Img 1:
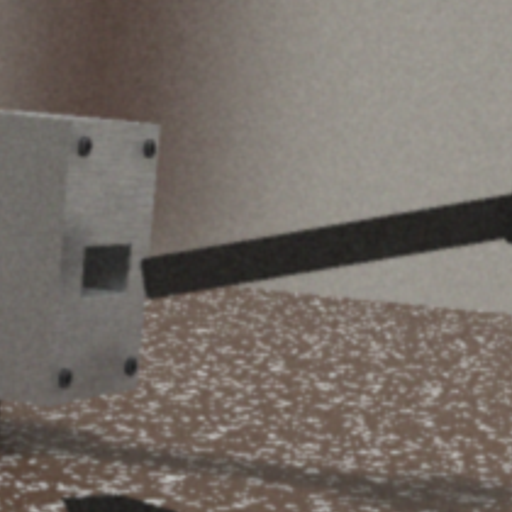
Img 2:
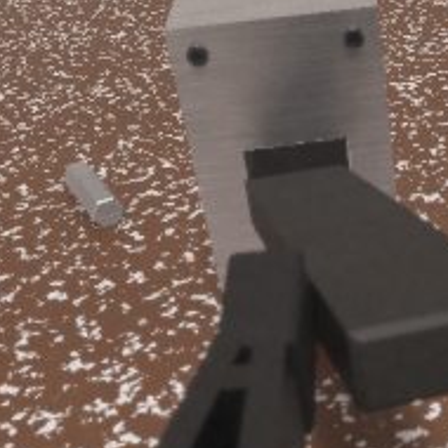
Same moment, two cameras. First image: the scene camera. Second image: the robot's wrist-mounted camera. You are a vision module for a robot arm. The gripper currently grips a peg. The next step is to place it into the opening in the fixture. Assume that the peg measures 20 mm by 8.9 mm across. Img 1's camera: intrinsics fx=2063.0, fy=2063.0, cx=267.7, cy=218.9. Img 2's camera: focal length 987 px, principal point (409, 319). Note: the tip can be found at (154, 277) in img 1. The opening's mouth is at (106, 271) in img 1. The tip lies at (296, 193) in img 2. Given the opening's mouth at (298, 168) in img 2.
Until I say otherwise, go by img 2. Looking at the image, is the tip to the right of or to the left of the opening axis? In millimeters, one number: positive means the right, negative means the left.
-0.6

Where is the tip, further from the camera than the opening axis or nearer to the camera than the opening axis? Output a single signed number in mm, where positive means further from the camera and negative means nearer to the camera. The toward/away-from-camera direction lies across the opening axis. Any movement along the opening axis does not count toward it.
0.2

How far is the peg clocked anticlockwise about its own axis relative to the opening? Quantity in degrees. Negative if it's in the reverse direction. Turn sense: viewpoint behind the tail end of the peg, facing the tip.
0.0

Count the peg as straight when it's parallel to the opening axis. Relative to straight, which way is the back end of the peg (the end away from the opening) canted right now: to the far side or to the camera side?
Camera side

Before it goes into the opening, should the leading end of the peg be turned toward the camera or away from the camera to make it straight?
toward
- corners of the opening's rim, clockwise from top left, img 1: (85, 247), (131, 244), (127, 293), (81, 298)
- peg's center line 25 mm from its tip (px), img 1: (266, 258)
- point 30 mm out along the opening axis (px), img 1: (232, 287)
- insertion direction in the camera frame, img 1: [-0.92, -0.10, 0.38]
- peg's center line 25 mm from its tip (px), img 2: (316, 214)
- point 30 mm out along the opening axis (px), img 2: (300, 234)
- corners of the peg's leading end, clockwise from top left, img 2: (249, 184), (336, 169), (342, 202), (255, 218)
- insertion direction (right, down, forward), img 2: [-0.11, -0.54, 0.83]
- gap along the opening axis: 11.8 mm
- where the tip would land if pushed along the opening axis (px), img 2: (295, 169)
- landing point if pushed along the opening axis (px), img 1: (105, 271)
